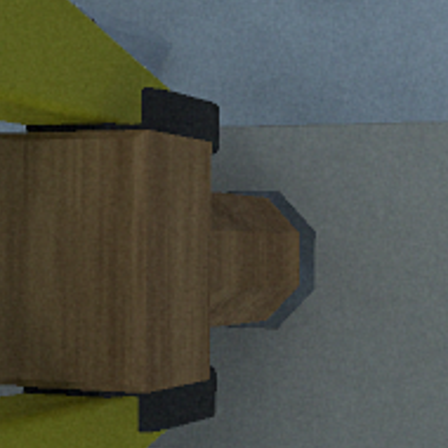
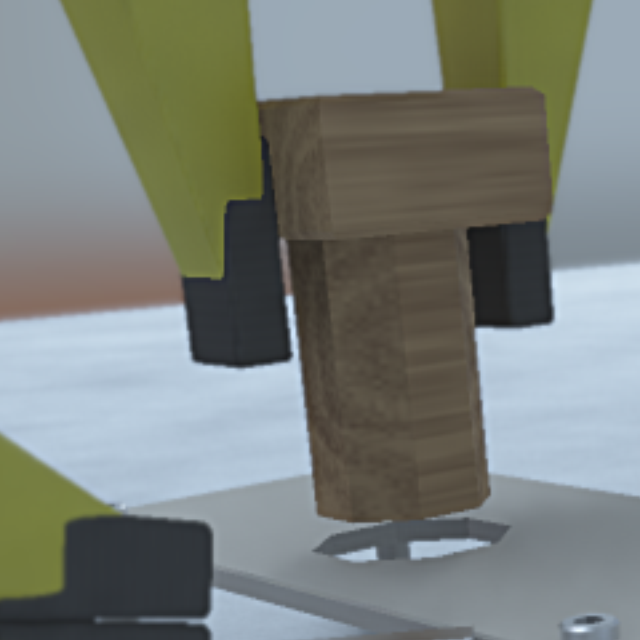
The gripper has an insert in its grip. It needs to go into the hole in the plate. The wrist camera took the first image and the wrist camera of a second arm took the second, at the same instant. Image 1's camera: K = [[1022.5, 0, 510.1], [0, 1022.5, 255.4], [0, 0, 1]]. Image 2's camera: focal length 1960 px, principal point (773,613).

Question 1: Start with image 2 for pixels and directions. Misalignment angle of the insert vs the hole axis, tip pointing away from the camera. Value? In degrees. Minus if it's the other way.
0

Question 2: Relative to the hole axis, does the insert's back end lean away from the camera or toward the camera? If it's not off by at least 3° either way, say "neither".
neither

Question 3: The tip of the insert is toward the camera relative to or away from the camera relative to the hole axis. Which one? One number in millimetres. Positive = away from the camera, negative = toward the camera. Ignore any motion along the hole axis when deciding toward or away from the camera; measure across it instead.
0.6

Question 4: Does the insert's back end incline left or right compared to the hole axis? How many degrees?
0°
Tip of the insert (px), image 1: (244,258)
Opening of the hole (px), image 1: (252,259)
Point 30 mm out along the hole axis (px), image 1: (139,259)
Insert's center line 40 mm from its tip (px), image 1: (74,259)
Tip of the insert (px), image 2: (405,505)
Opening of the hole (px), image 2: (413,538)
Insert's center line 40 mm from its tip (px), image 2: (370,164)
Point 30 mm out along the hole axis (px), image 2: (387,287)
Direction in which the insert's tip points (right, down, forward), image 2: [0.05, 0.97, 0.25]
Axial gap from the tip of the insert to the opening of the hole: 4.0 mm
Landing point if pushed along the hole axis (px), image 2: (408,537)
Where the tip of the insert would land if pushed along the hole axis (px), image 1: (257,258)
